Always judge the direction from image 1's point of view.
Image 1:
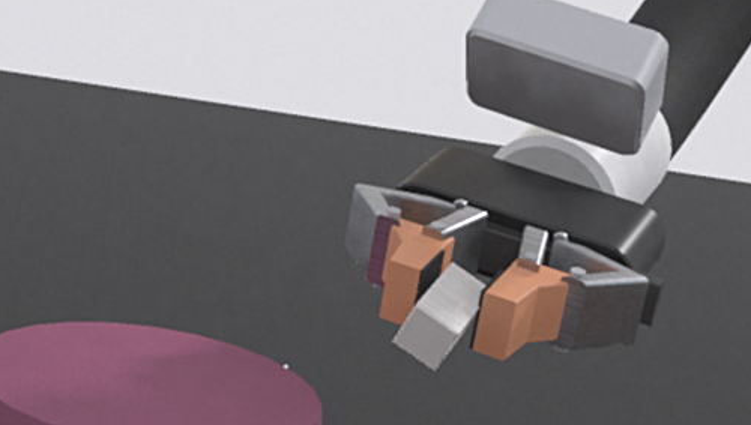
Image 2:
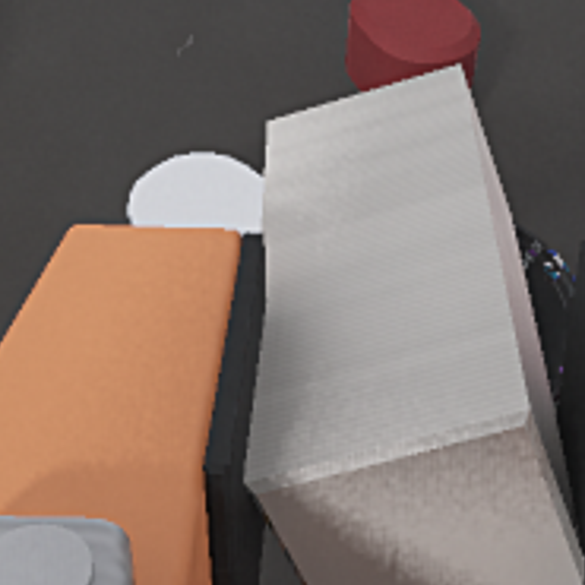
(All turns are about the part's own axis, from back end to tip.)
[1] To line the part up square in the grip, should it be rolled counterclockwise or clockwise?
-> counterclockwise
